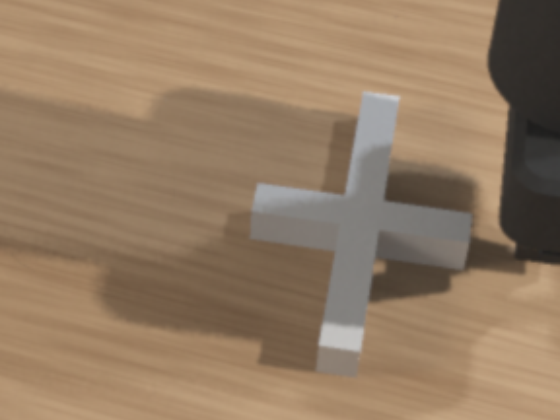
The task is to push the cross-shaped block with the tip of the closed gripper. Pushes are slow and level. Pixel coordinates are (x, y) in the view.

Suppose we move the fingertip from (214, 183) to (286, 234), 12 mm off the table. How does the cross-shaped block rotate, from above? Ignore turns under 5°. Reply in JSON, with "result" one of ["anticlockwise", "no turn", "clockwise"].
{"result": "anticlockwise"}
